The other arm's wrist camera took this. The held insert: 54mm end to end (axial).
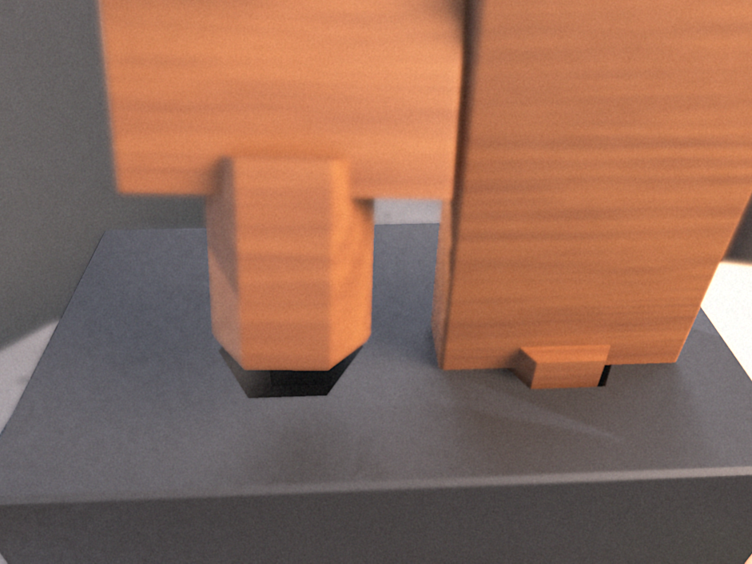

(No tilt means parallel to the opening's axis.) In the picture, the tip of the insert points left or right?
left
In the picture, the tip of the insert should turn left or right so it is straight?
right
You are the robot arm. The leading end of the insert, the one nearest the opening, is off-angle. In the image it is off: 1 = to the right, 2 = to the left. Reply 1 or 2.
2
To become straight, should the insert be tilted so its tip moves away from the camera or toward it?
It should be tilted so its tip moves away from the camera.
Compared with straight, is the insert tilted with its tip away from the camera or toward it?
It's tilted with its tip toward the camera.
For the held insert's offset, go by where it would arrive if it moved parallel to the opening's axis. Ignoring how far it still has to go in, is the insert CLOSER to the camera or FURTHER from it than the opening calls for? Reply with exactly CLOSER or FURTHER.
CLOSER
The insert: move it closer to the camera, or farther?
Farther
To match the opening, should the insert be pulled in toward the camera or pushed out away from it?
Pushed out
